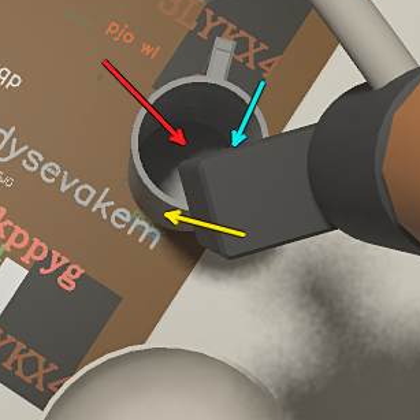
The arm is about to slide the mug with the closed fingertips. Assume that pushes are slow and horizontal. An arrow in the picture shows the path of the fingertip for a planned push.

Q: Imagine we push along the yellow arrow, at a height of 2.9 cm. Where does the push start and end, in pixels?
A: From (243, 234) to (166, 214)

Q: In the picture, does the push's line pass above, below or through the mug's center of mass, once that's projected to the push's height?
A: Below it

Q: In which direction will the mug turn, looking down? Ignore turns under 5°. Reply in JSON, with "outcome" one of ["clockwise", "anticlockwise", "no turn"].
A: {"outcome": "clockwise"}
